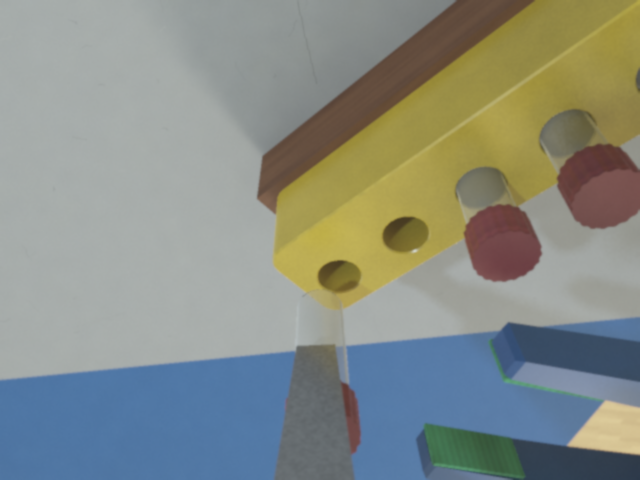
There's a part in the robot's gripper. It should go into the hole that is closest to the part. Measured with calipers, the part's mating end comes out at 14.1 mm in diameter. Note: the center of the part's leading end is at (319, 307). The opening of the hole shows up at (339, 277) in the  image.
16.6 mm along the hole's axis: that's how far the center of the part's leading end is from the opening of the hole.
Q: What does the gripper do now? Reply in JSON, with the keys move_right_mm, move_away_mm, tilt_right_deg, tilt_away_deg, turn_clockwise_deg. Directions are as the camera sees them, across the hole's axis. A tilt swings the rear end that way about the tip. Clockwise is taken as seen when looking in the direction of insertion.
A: {"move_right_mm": 6.5, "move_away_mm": 3.4, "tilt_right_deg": -1, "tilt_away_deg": 14, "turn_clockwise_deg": 0}
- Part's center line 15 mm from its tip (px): (320, 335)
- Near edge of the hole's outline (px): (339, 261)
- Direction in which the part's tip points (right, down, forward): [-0.01, -0.44, 0.90]
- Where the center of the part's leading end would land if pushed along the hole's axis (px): (319, 270)
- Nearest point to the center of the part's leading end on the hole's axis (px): (341, 314)
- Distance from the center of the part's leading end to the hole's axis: 7.3 mm
